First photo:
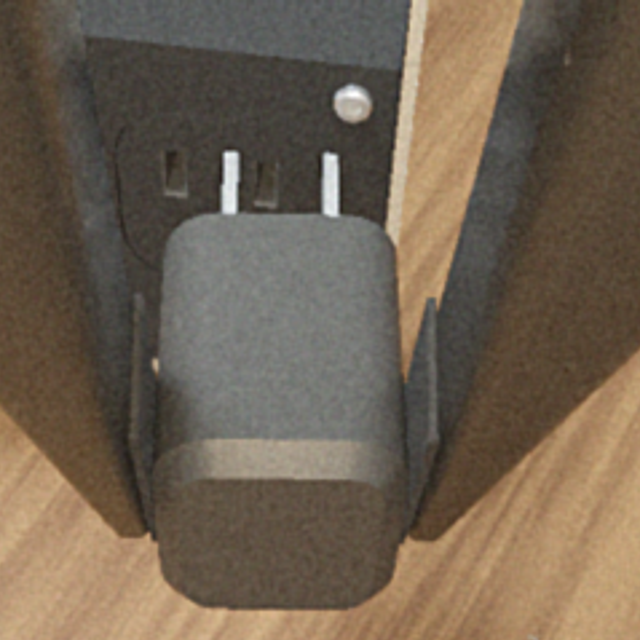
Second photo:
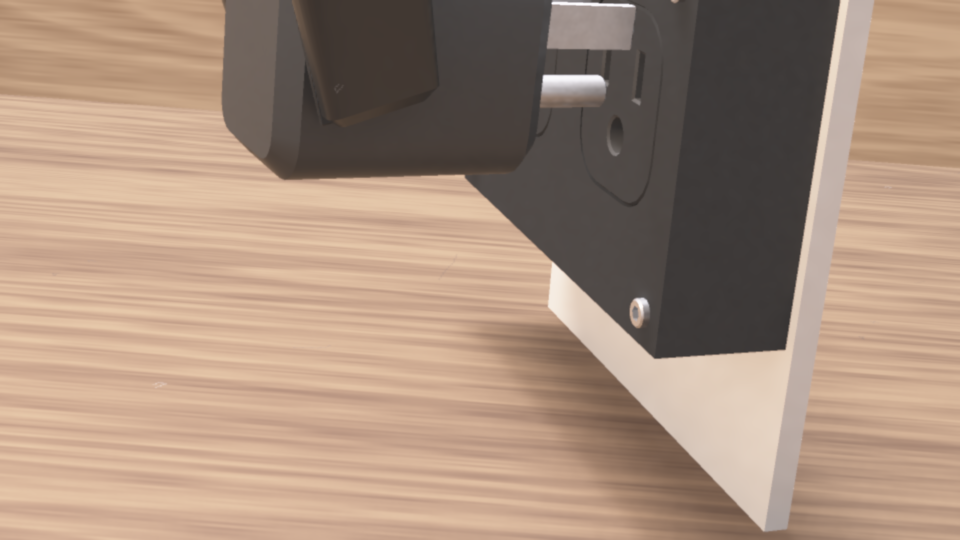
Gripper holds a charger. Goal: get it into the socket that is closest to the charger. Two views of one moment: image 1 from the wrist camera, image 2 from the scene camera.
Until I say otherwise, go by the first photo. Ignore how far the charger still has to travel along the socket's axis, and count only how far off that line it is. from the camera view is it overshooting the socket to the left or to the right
to the right
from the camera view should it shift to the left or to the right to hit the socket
to the left
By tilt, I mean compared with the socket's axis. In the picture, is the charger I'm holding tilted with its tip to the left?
Yes
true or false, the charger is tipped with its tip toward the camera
false
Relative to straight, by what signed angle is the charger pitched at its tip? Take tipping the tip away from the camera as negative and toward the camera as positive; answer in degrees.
-3°
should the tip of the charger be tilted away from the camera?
no
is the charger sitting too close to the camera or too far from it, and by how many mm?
too close to the camera, 11 mm
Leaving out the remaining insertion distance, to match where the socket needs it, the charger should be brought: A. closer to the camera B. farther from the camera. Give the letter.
B
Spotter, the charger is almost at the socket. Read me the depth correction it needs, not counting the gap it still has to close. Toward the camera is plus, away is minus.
-11 mm
